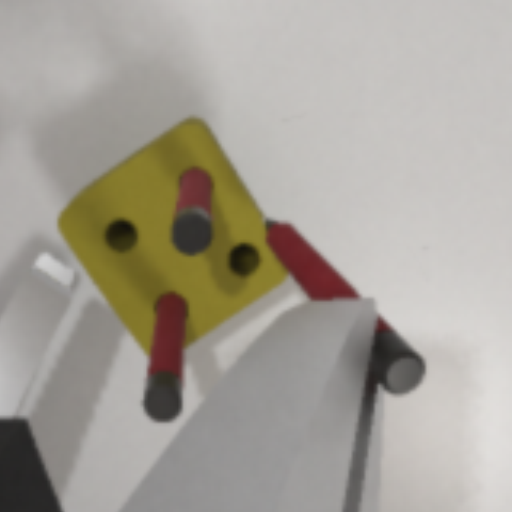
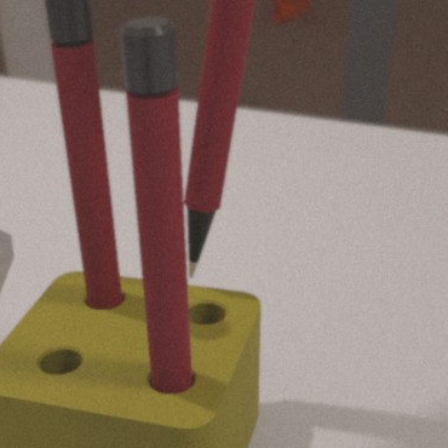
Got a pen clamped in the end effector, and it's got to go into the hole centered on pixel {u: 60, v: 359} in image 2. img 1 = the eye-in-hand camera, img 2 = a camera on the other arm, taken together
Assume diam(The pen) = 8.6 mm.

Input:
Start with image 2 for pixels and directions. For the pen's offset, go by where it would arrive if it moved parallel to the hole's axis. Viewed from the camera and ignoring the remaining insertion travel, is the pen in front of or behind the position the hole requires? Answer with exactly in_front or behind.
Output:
behind

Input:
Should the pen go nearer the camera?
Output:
Yes

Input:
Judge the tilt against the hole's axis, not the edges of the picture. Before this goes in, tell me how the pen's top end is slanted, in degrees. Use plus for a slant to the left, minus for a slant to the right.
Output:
-10°

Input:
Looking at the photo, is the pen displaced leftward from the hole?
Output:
No
